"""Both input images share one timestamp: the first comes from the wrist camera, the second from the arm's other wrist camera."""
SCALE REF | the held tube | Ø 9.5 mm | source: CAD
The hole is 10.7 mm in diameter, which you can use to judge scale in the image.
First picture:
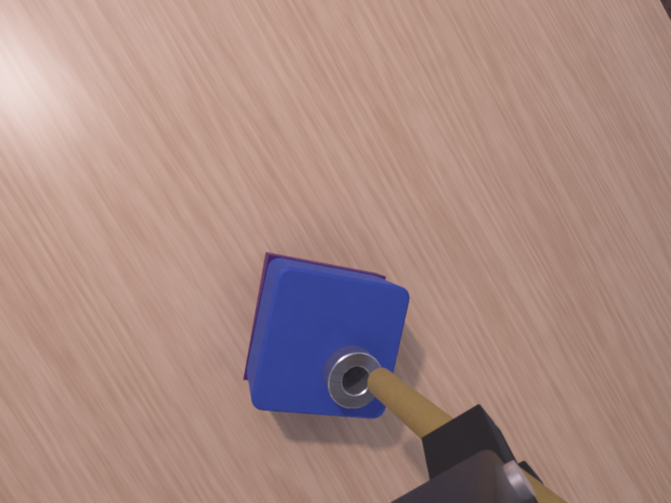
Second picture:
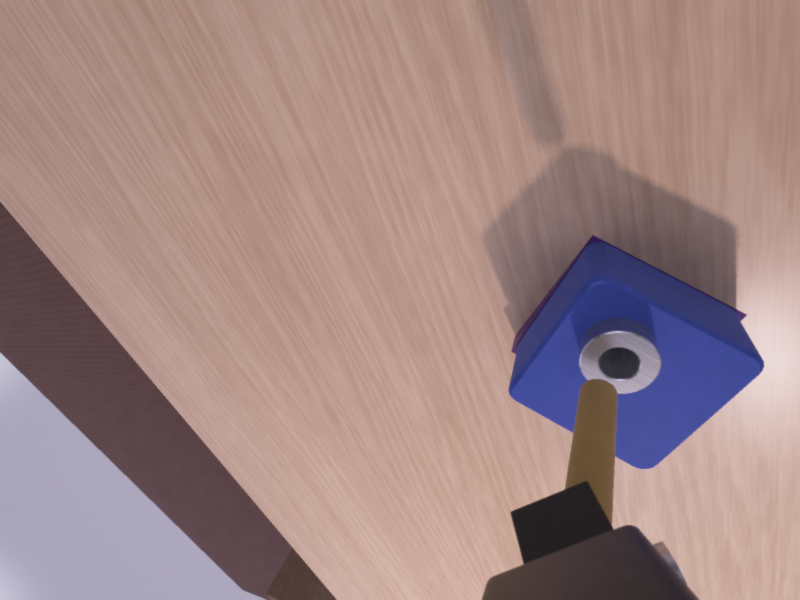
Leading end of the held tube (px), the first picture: (380, 381)
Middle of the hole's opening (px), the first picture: (356, 380)
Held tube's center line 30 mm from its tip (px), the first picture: (429, 422)
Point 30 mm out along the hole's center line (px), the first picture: (389, 422)
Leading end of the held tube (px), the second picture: (598, 393)
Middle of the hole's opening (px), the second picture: (619, 364)
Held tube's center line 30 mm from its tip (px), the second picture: (590, 474)
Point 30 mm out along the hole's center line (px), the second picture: (627, 435)
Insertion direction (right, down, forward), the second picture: [0.32, -0.44, 0.84]
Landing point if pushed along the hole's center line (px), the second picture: (597, 369)
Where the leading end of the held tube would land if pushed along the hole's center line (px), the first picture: (368, 368)

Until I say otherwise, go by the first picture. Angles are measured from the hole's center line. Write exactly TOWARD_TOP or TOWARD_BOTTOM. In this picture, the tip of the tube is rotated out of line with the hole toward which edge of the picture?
TOWARD_BOTTOM

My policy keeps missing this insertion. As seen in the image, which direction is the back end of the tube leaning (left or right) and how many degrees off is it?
Right, 4 degrees

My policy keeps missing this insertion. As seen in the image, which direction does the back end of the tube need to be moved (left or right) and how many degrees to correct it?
Left, 4 degrees

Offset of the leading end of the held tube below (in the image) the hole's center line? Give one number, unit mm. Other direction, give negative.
-4.1

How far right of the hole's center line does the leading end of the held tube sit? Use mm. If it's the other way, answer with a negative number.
4.6

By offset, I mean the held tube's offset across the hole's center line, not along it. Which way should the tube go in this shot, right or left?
It should go left.
